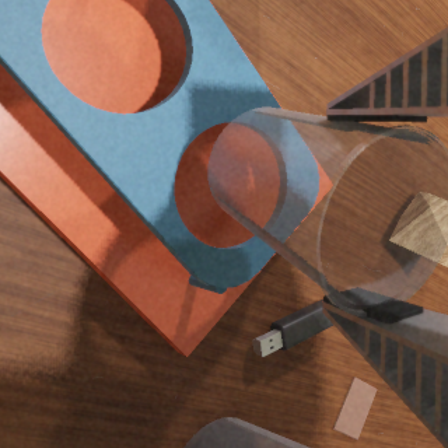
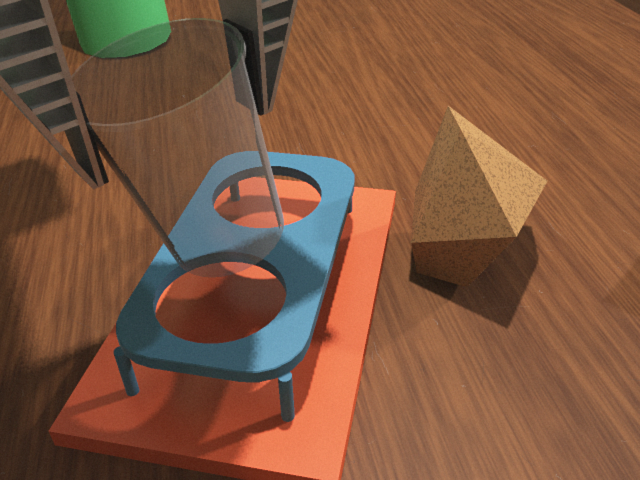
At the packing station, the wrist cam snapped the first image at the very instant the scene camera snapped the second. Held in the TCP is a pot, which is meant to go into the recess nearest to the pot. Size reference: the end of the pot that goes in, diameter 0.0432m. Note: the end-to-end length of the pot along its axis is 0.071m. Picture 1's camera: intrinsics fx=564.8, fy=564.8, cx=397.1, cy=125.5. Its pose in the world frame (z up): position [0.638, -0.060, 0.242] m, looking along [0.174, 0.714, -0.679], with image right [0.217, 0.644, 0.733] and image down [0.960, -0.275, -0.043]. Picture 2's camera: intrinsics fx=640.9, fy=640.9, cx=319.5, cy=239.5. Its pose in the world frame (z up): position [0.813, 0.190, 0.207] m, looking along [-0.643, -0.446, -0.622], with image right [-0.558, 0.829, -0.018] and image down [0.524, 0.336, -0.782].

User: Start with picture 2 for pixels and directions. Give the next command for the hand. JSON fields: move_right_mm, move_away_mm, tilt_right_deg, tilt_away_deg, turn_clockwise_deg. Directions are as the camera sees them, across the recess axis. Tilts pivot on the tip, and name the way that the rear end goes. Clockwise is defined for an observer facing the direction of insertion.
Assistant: {"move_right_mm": -6.2, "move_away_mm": -6.7, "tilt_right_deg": 12, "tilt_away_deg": 5, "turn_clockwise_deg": 0}
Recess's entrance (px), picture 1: (235, 184)
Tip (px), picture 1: (262, 164)
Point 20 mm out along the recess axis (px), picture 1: (263, 186)
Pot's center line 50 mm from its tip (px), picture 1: (348, 201)
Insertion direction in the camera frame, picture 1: [-0.73, 0.04, 0.68]
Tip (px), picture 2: (228, 232)
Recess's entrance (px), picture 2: (220, 294)
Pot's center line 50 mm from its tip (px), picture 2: (179, 125)
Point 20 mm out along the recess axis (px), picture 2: (214, 254)
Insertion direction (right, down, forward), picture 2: [0.02, 0.78, 0.62]
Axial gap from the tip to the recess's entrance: 23.8 mm
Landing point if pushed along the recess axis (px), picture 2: (234, 280)
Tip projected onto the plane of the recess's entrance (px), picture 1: (228, 163)
